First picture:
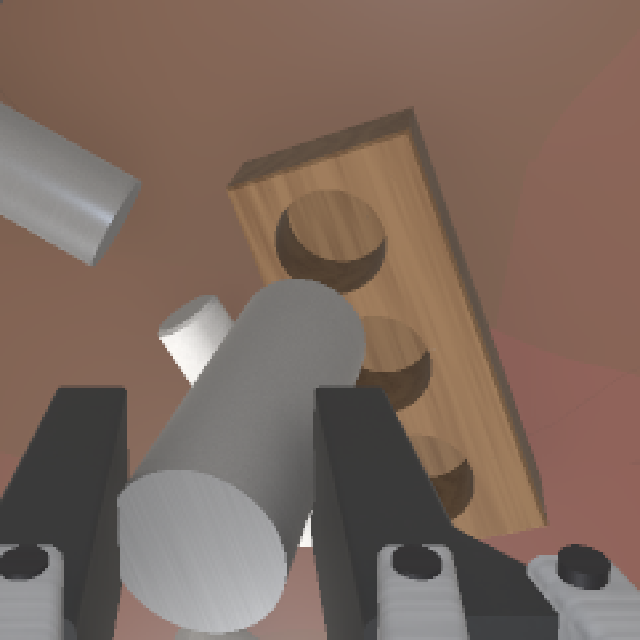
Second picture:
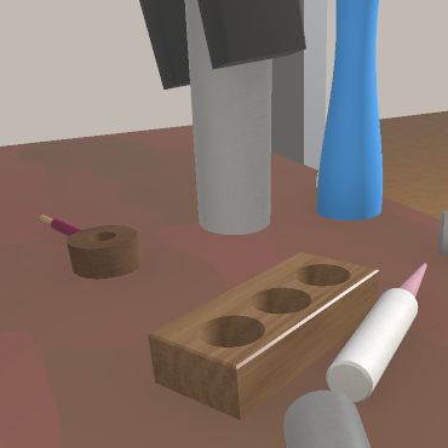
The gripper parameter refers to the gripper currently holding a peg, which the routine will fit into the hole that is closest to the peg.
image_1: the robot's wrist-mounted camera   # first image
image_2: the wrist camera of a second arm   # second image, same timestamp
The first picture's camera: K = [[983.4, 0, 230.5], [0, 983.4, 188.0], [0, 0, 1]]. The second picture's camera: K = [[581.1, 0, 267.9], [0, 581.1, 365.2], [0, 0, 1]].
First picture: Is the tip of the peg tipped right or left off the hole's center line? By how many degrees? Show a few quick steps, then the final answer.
Tip at [301, 338]
50 mm back along its center line: [219, 502]
If it were straight, that would be at [249, 507]
The difference has a component of 30.3 px left
At about 7.73 px/mm, that's 30.3 / 7.73 = 3.9 mm
Its back end leans asin(3.9 / 50) = 4° that way, so its tip points right
=> right, 4°
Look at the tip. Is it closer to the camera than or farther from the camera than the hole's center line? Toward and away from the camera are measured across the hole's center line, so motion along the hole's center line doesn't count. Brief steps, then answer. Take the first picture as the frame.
The first picture: tip at [301, 338], hole at [330, 242]
The second picture: tip at [234, 220], hole at [231, 330]
Let g be the gap along the axis, d the offset away from the first picture's camera, and s the offset to the right in the first picture
s ≈ 0.2 mm
In the first picture it looks 17.7 mm out along the axis: 0.36 g + 0.93 d = 17.7
In the second picture it looks 35.1 mm out along the axis: 0.88 g + 0.1 d + 0.46 s = 35.1
Solving: g = 39.4 mm, d = 3.8 mm
=> farther
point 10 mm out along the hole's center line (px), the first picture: [324, 259]
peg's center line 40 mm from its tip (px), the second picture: [231, 84]
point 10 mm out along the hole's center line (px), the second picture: [229, 305]
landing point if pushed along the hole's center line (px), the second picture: [241, 328]
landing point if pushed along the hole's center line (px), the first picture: [326, 258]
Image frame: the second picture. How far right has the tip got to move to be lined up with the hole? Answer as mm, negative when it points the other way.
-3.6
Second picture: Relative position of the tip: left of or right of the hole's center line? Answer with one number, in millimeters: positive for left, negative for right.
-3.6
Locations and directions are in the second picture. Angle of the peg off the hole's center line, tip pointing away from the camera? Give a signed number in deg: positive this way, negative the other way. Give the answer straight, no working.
+4
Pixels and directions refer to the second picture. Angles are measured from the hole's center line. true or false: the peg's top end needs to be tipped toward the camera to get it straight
false
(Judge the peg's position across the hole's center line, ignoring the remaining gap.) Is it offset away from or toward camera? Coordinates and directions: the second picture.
Away
